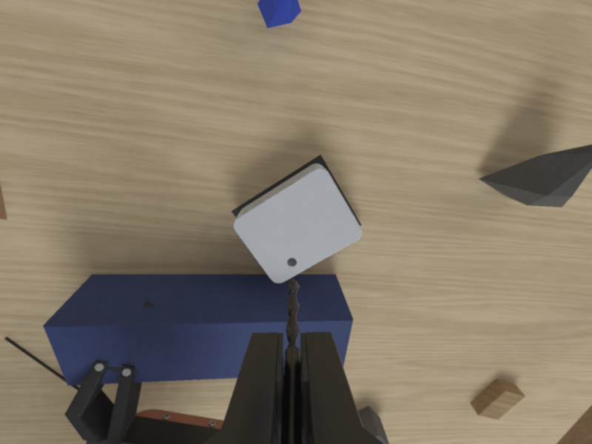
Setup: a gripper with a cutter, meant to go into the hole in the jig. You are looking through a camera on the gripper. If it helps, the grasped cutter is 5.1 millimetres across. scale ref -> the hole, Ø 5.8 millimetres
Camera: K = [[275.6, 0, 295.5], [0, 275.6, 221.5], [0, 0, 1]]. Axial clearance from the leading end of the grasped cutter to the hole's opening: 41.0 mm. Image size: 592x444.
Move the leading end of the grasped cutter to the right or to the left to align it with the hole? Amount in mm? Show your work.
Leading end at (294, 281), hole at (291, 262)
Gap along the axis ≈ 41.0 mm
Pushed straight in, it lands at (293, 246)
Its miss has a component of 1.6 px to the right
Scale that way ≈ 1.67 px/mm
Offset = 1.6 / 1.67 = 1.0 mm
Answer: Left, 1.0 mm

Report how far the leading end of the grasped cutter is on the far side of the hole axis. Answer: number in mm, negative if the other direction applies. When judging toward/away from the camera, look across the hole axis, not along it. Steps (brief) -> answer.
Leading end at (294, 281), hole at (291, 262)
Gap along the axis ≈ 41.0 mm
Pushed straight in, it lands at (293, 246)
Its miss has a component of 15.4 px nearer to the camera
Scale that way ≈ 1.53 px/mm
Offset = 15.4 / 1.53 = 10.1 mm
Answer: -10.1

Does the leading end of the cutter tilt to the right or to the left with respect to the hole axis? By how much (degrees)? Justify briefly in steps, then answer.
Leading end at (294, 281)
50 mm back along its center line: (292, 384)
If it were straight, that would be at (296, 372)
The difference has a component of 3.8 px to the left
At about 3.54 px/mm, that's 3.8 / 3.54 = 1.1 mm
Its back end leans asin(1.1 / 50) = 1° that way, so its leading end points to the right
Answer: Right, 1°

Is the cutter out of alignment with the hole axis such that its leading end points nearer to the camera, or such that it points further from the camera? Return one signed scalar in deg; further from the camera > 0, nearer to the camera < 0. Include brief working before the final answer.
Leading end at (294, 281)
50 mm back along its center line: (292, 384)
If it were straight, that would be at (296, 372)
The difference has a component of 12.7 px further from the camera
At about 2.78 px/mm, that's 12.7 / 2.78 = 4.6 mm
Its back end leans asin(4.6 / 50) = 5° that way, so its leading end points nearer to the camera
Answer: -5

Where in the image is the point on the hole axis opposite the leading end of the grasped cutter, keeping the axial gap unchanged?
(292, 301)

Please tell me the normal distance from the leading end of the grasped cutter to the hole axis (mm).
10.1 mm
